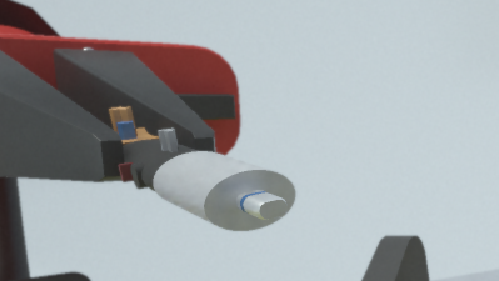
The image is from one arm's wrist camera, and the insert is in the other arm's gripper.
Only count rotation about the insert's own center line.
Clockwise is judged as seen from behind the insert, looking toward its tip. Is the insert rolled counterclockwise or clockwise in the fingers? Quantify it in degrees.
7.0° clockwise
